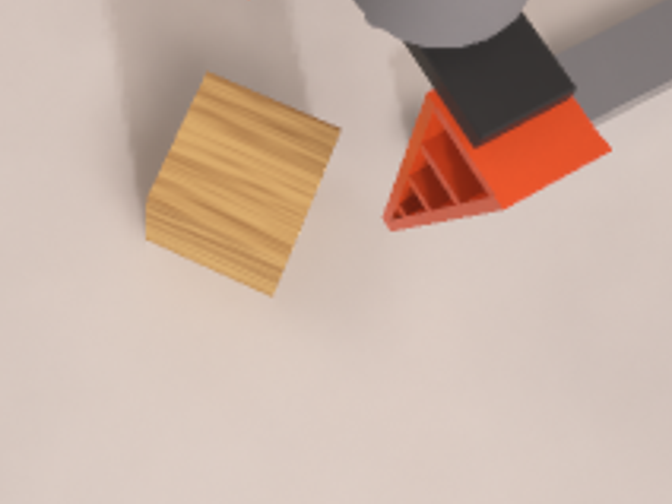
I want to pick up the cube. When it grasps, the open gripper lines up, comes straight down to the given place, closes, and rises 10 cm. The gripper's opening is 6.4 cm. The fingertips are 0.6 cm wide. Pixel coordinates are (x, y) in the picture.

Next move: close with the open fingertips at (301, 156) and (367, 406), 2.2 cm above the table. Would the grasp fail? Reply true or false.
true
